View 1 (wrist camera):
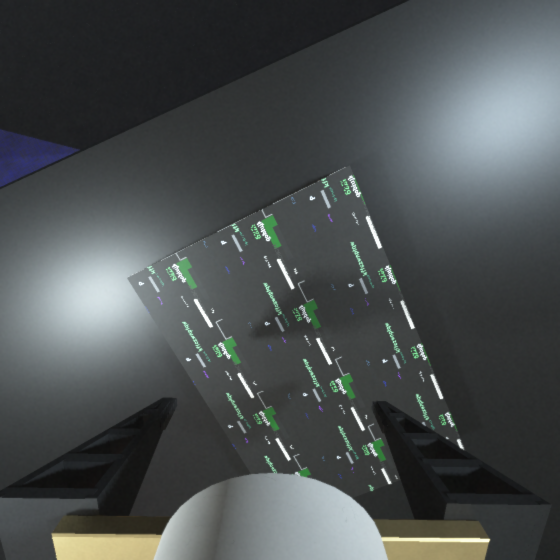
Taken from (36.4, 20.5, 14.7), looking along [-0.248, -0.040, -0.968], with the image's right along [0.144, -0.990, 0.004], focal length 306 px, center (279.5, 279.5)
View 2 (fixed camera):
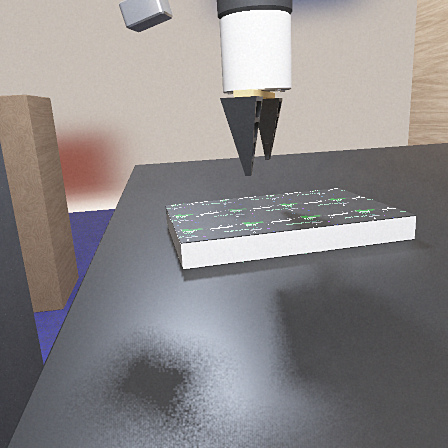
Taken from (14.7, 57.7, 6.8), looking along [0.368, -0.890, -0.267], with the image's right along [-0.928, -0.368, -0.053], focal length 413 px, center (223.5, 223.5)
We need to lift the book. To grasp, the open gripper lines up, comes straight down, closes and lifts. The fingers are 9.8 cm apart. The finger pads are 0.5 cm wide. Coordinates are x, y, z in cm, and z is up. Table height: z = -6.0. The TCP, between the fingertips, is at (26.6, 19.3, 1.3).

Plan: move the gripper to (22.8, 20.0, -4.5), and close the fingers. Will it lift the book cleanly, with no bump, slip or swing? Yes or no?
No

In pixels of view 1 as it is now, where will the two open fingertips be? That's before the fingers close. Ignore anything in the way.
(189, 394) and (325, 397)

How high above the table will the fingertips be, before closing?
1.5 cm
